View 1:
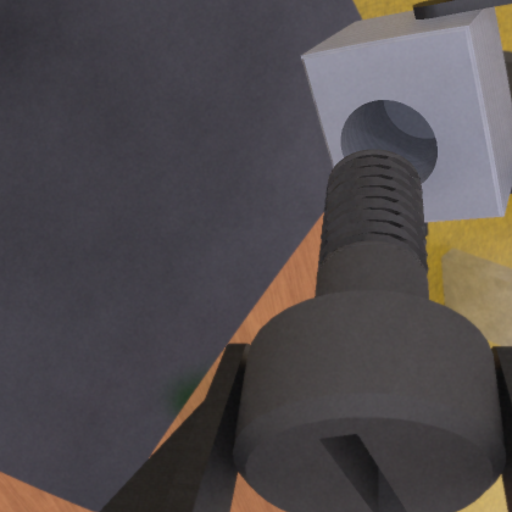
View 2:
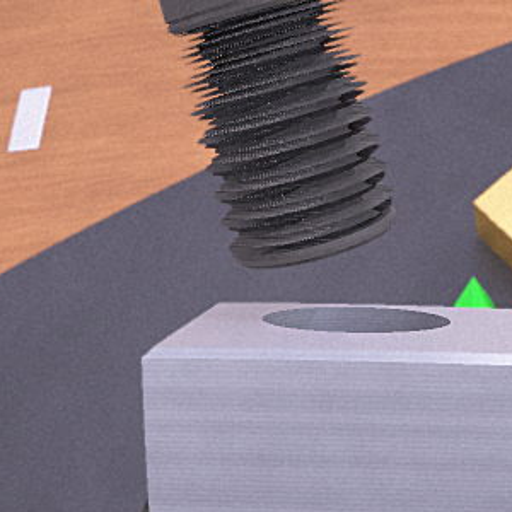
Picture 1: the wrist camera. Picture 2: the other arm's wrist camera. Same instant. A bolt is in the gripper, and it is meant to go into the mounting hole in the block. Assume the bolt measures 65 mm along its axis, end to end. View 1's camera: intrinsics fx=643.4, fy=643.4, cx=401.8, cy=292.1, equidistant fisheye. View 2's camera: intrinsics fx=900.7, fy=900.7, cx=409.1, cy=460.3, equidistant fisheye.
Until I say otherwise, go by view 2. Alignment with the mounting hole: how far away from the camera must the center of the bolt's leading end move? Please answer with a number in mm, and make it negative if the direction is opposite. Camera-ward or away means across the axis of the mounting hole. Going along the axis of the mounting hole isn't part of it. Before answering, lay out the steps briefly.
View 2: tip at (316, 239), mounting hole at (356, 318)
View 1: tip at (374, 186), mounting hole at (388, 147)
Let g be the gap along the axis, d the offset away from view 2's camera, and s the offset to the right in view 2
s ≈ -4.8 mm
In view 2 it looks 9.0 mm out along the axis: 0.99 g + 0.13 d = 9.0
In view 1 it looks 2.4 mm across the axis (right is positive): -0.65 d - 0.76 s = 2.4
Solving: g = 8.8 mm, d = 1.9 mm
Final answer: -1.9
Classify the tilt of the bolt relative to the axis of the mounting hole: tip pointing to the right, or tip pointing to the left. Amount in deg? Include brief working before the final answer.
Tip at (316, 239)
20 mm back along its center line: (271, 70)
If it were straight, that would be at (320, 66)
The difference has a component of 47.0 px to the left
At about 9.04 px/mm, that's 47.0 / 9.04 = 5.2 mm
Its rear end leans asin(5.2 / 20) = 15° that way, so its tip points to the right
Final answer: right, 15 degrees
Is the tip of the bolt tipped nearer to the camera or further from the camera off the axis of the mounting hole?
further
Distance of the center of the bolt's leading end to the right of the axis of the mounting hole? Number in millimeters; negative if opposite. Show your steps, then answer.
Tip at (316, 239), mounting hole at (356, 318)
Gap along the axis ≈ 8.8 mm
Pushed straight in, it lands at (314, 315)
Its miss has a component of 41.5 px to the left
Scale that way ≈ 8.73 px/mm
Offset = 41.5 / 8.73 = 4.8 mm
Final answer: -4.8
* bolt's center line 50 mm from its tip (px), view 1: (370, 389)
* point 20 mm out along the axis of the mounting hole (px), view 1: (359, 187)
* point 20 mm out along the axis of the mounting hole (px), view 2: (360, 142)
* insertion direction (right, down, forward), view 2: [-0.03, 0.96, 0.29]
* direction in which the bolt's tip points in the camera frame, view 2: [0.21, 0.85, 0.49]
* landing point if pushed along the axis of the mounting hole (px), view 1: (386, 168)
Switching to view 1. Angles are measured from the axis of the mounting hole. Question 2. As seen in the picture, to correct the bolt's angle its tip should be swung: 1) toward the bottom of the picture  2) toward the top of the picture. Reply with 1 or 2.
1
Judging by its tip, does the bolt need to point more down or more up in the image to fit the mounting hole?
down
